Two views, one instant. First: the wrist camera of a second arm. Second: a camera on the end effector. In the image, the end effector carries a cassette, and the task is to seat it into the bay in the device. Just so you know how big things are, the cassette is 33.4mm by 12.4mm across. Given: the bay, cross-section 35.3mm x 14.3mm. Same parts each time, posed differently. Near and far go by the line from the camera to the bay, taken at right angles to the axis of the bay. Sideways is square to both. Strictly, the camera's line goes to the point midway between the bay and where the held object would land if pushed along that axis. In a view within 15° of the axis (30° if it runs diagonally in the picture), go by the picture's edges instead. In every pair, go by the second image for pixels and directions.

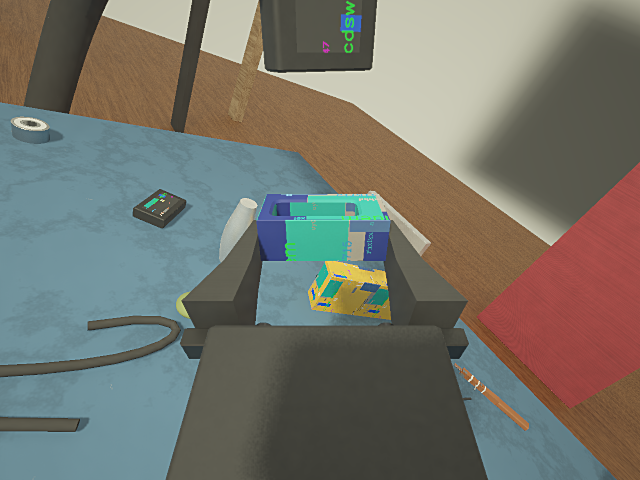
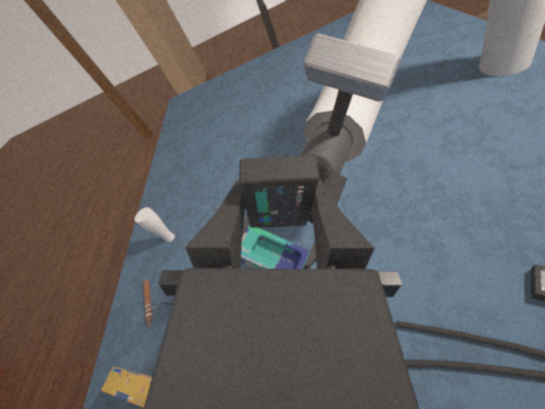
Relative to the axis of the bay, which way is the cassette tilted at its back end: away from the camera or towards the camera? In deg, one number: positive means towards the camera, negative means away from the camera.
0
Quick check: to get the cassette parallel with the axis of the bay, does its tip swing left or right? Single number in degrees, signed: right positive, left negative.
0
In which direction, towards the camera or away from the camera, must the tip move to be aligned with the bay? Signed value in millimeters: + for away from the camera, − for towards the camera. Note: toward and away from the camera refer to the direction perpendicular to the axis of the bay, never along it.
-5.8
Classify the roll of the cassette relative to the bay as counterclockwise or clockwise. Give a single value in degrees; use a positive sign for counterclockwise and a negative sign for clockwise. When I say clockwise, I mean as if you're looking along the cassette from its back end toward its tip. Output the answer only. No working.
+27

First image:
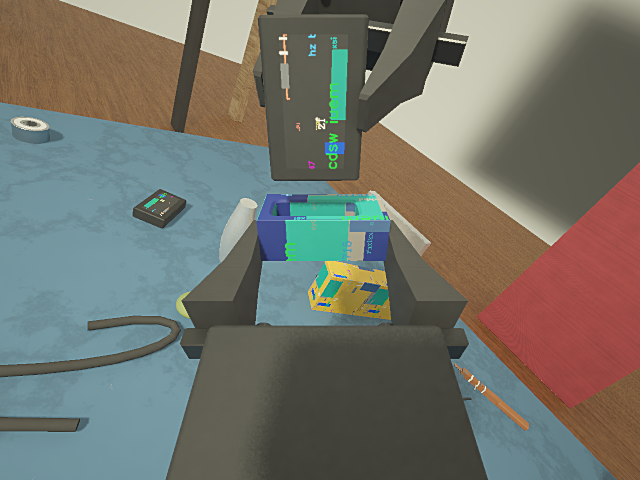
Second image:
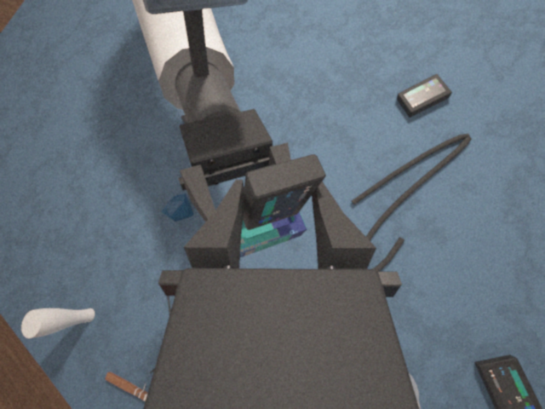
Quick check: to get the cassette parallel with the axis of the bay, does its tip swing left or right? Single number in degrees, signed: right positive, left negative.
0
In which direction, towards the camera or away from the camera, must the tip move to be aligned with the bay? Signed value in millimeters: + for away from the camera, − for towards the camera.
+0.2
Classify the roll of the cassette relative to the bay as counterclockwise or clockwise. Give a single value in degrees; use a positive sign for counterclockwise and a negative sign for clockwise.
0

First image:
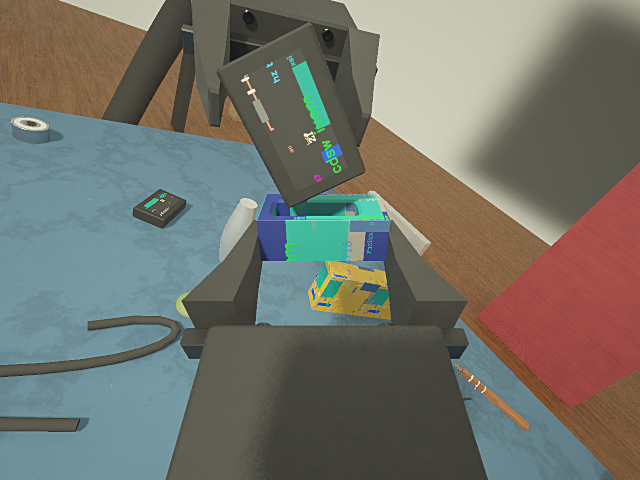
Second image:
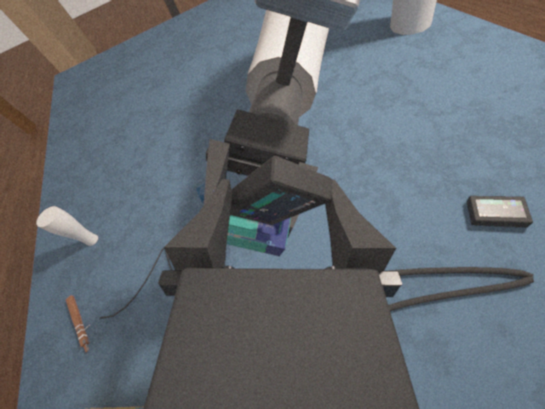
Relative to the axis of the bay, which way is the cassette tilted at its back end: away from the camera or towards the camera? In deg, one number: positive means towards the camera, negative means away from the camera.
0
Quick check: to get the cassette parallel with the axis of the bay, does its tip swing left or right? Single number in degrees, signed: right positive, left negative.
+23
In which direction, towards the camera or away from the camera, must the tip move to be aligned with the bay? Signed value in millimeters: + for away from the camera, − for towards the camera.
-0.4
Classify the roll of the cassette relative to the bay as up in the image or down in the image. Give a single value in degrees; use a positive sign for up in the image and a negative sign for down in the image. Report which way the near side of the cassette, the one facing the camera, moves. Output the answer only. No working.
-9

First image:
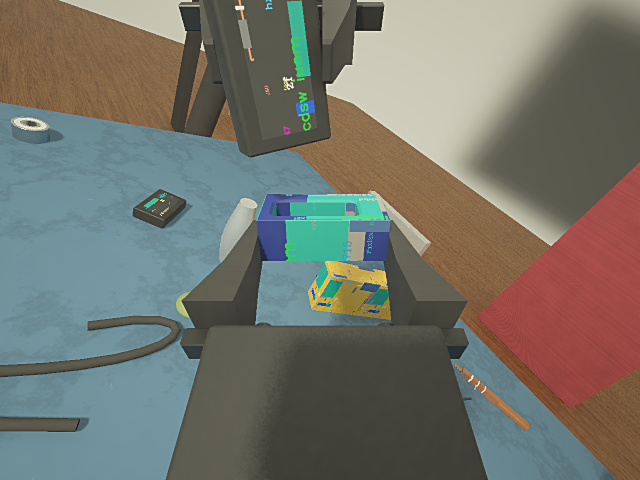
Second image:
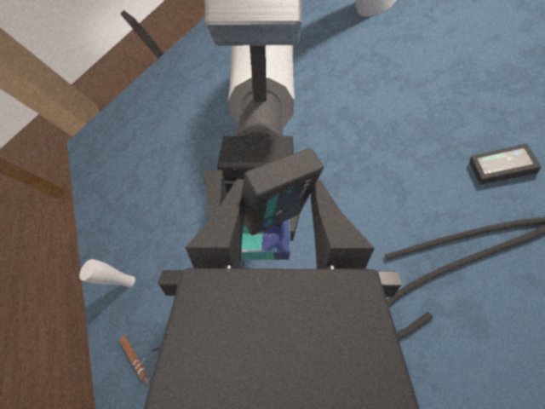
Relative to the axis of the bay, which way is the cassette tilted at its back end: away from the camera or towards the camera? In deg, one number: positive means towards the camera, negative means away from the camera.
+2
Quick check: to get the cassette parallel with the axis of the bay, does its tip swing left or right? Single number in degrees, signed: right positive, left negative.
+7
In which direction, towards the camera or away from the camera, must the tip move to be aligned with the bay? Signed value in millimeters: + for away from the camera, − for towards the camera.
+1.6
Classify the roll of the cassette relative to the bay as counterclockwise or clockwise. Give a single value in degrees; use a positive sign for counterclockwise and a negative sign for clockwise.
+28

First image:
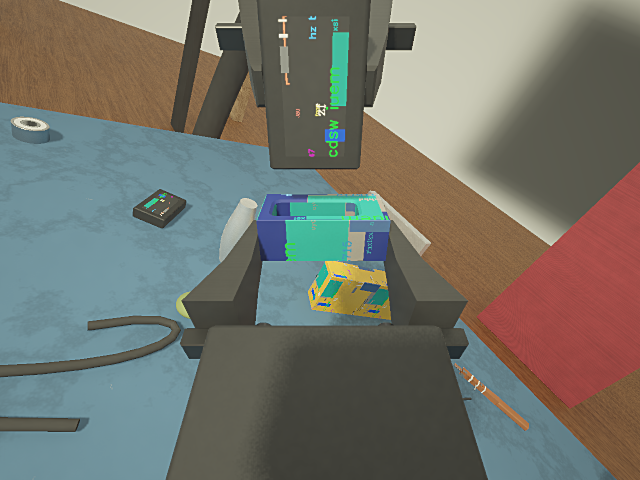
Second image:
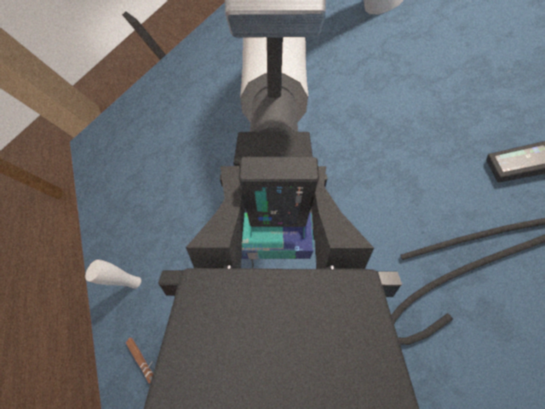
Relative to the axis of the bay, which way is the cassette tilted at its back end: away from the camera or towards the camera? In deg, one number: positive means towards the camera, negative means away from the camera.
0
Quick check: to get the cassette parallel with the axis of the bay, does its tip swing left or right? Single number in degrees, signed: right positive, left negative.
0
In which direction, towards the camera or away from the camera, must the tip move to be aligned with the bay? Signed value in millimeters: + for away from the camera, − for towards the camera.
0.0
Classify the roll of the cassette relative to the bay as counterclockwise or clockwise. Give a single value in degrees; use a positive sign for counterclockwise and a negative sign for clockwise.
0
